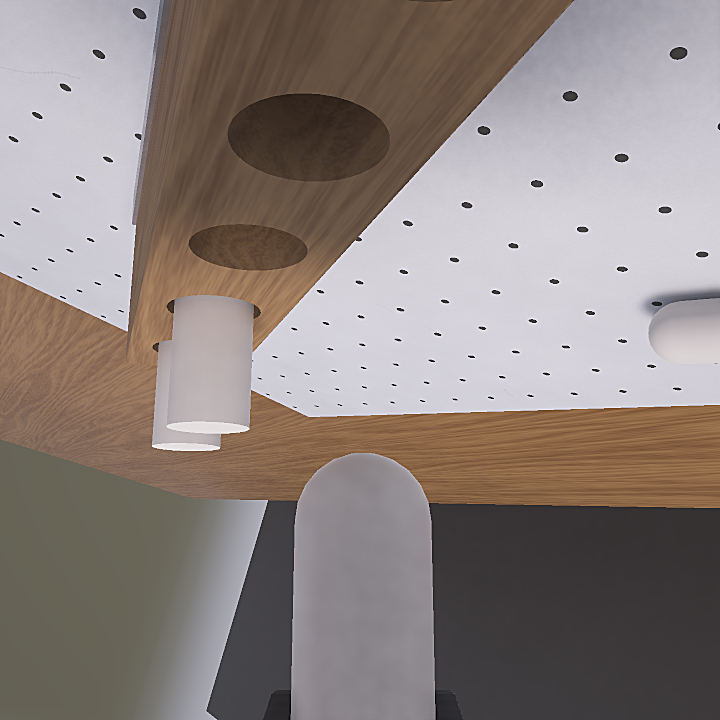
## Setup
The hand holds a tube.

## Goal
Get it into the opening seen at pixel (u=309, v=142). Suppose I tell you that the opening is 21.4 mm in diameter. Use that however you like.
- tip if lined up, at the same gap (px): (303, 443)
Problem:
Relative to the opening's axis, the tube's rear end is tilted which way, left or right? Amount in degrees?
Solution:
0°
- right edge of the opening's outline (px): (390, 144)
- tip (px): (363, 454)
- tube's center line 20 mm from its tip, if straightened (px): (363, 609)
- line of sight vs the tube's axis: 84°
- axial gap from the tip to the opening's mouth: 40.0 mm
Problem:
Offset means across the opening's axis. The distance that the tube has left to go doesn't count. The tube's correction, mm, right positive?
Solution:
-7.5 mm
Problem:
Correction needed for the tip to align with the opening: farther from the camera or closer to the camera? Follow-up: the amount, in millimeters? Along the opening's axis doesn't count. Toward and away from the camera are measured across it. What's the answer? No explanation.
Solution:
11.2 mm closer
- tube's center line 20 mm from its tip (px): (363, 609)
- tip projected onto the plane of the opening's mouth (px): (363, 184)
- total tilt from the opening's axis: 0°
